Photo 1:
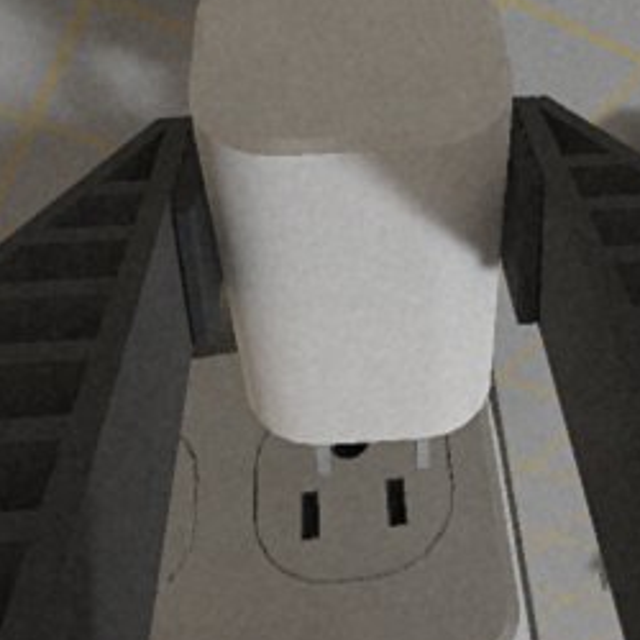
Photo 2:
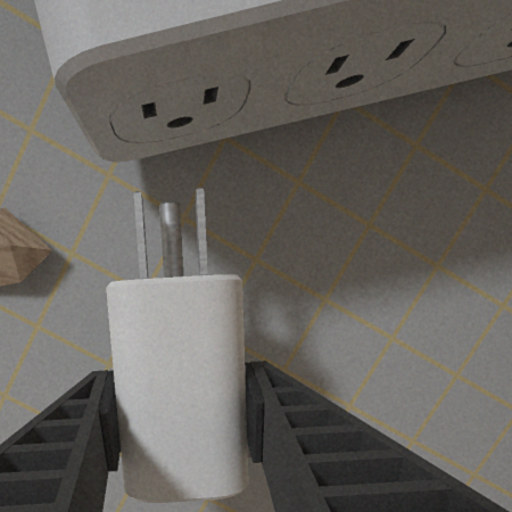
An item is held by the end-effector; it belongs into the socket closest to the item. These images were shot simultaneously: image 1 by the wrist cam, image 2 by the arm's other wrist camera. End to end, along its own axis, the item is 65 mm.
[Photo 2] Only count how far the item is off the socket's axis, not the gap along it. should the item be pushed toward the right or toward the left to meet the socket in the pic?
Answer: toward the right

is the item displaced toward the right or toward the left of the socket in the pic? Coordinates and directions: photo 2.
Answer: toward the left

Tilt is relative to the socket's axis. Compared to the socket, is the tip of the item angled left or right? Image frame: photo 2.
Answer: Right.

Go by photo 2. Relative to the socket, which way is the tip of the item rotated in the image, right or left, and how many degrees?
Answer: Right, 9 degrees

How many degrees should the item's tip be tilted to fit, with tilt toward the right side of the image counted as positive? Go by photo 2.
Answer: -9°

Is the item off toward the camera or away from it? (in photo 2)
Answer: toward

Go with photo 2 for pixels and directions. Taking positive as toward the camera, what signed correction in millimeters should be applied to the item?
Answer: -1.4 mm
